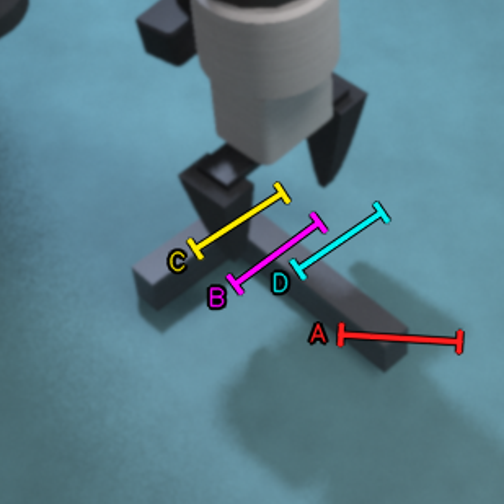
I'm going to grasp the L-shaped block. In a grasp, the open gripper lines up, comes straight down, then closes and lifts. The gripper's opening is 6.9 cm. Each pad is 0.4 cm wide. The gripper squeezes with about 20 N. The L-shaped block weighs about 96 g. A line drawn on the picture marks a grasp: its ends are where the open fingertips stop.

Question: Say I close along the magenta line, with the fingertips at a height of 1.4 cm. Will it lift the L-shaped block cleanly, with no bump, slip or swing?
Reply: Yes
